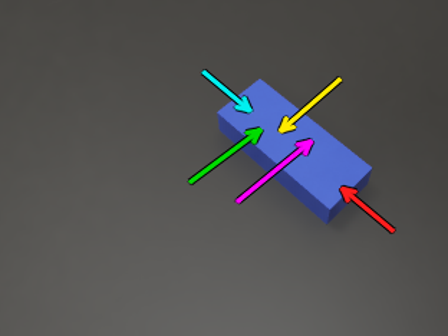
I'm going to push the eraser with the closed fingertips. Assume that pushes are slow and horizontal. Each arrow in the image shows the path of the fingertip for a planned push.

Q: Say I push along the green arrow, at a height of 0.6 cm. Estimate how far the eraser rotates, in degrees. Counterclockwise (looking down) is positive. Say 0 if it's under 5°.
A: -25
